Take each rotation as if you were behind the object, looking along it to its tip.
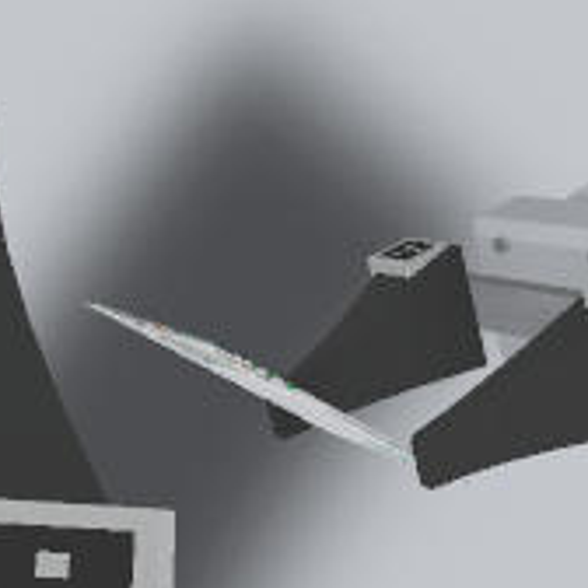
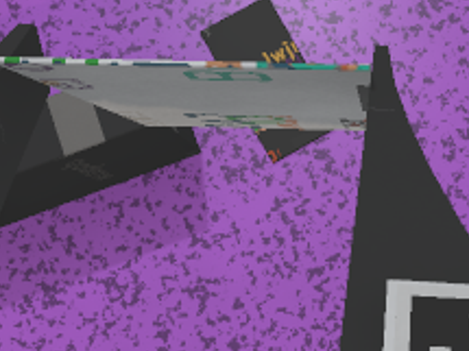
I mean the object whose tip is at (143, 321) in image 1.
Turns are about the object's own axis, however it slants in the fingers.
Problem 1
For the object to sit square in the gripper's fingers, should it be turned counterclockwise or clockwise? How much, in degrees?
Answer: 2° clockwise
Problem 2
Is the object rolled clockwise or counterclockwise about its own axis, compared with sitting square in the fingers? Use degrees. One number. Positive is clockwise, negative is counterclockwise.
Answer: -2
